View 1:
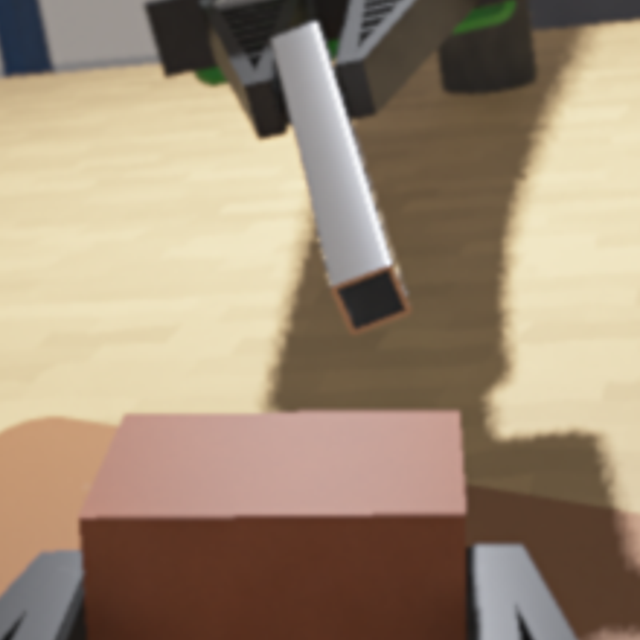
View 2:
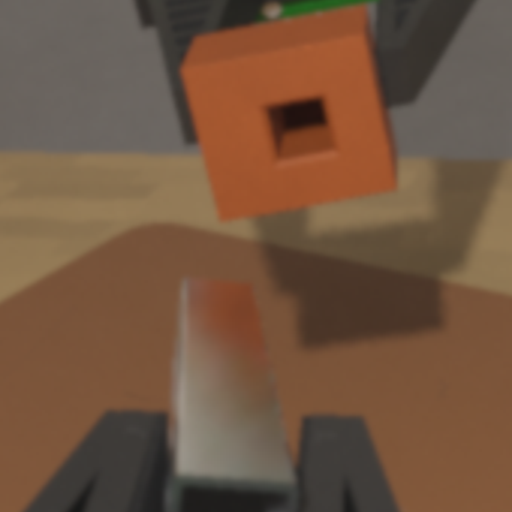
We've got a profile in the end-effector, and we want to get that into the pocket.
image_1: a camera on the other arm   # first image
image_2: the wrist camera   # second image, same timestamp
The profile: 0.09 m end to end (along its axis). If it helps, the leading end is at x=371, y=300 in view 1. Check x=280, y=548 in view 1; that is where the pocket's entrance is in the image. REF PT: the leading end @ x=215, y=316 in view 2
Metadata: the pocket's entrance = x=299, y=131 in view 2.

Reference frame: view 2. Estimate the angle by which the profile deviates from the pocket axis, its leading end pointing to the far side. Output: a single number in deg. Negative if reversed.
17

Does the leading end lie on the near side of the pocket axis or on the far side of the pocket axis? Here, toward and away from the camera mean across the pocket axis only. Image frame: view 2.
Far side

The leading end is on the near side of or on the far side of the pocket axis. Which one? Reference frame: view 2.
Far side

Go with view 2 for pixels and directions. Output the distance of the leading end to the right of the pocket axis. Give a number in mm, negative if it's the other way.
-7

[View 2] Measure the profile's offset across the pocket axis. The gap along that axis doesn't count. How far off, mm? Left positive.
7 mm

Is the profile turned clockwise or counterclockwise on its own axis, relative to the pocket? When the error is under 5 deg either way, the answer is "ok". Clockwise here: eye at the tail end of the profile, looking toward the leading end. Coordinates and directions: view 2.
Clockwise

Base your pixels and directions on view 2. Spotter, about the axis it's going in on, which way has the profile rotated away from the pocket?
Clockwise

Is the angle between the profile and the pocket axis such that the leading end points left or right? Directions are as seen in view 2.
Left

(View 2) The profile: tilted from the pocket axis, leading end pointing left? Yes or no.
Yes
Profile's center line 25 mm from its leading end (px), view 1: x=347, y=215
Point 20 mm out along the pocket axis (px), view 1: x=295, y=460
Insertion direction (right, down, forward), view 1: [0.03, 0.29, -0.96]
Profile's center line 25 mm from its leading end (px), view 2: x=217, y=356
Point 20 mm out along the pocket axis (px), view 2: x=292, y=171
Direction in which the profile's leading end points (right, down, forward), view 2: [-0.15, -0.05, 0.99]
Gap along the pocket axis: 72 mm
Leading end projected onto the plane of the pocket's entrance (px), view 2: x=260, y=136
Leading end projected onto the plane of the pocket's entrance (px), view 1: x=351, y=545
